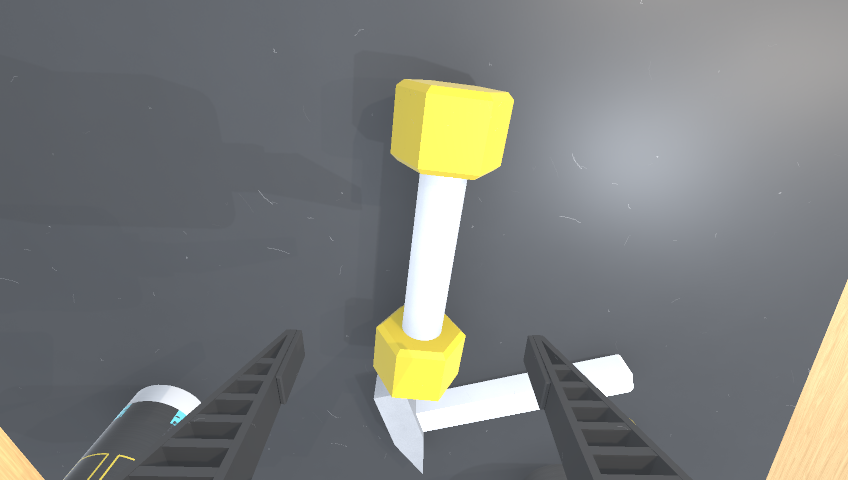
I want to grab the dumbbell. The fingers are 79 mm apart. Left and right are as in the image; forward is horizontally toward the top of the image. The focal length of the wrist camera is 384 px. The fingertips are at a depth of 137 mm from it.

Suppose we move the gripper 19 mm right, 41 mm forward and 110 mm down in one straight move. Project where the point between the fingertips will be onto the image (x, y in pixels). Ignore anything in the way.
(450, 158)

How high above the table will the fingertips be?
-6 mm

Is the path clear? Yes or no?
No
